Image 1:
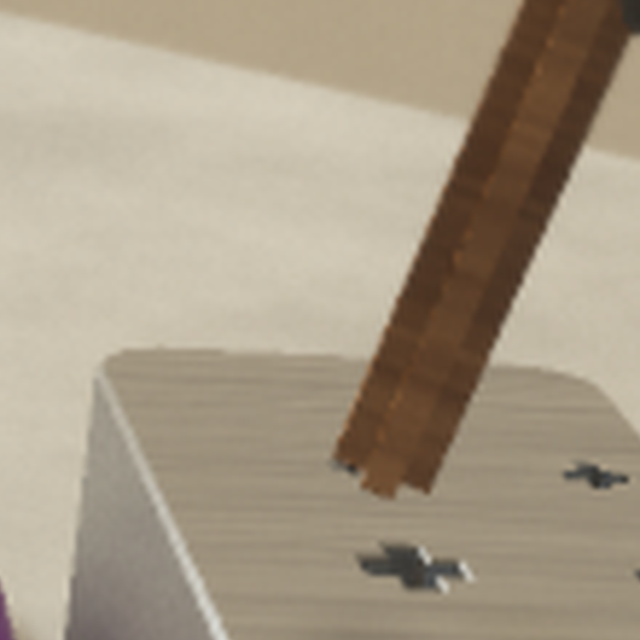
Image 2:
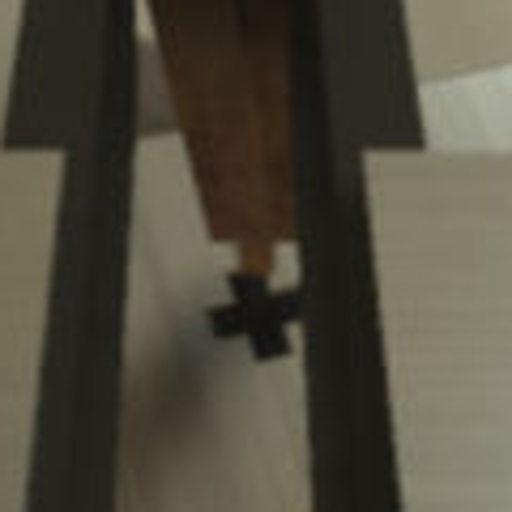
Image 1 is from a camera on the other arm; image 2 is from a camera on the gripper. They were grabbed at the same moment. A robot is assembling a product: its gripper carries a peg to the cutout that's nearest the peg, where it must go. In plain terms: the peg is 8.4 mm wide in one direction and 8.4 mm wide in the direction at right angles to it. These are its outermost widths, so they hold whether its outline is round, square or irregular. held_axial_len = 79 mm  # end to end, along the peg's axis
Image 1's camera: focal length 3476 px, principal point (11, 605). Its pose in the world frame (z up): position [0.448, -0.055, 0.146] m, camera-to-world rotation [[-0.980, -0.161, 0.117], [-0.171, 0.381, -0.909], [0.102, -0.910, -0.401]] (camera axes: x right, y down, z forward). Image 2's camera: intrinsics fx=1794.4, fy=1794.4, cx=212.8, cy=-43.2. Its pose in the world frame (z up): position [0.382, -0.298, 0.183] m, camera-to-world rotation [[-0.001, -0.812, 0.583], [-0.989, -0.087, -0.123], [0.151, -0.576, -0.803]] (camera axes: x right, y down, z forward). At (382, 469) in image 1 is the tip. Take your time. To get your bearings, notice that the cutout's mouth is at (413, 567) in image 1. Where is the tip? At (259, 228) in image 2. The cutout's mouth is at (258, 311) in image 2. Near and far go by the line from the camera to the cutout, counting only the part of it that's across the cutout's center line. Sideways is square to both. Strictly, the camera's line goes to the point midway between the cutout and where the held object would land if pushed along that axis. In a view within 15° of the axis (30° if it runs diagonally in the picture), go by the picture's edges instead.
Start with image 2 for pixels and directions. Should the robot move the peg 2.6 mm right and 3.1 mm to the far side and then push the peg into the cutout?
No. That move goes the wrong way. Swing the peg's rear end 7.1 deg right and 16.0 deg to the far side, pivoting on its tip. Roll it 18.1 deg counterclockwise, as seen from its rear end. Shift the peg 2.6 mm right and 3.1 mm to the near side. Then slide it straight in.
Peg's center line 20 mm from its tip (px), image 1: (467, 271)
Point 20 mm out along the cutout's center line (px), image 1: (450, 340)
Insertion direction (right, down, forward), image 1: [-0.10, 0.91, 0.40]
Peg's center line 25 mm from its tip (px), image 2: (244, 141)
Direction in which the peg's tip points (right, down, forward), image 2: [0.06, 0.39, 0.92]
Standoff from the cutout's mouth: 8.6 mm
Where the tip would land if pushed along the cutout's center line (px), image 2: (242, 271)
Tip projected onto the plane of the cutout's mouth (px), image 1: (367, 566)
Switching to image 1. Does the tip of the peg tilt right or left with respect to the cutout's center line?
Left
